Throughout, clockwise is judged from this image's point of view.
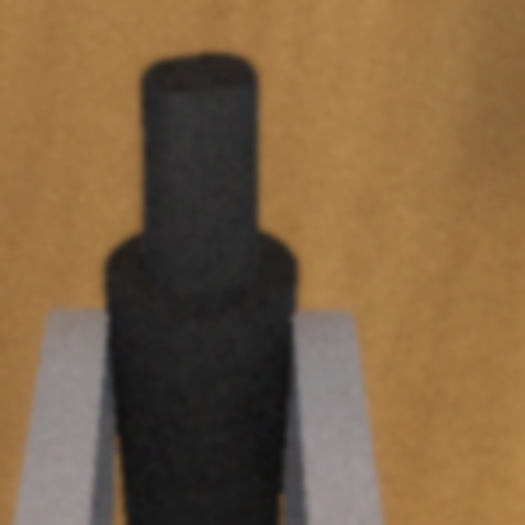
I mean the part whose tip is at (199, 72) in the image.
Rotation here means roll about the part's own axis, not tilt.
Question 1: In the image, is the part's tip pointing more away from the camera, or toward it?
toward
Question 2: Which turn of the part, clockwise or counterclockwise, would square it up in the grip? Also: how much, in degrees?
18° clockwise
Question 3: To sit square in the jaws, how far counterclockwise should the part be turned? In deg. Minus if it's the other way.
-18
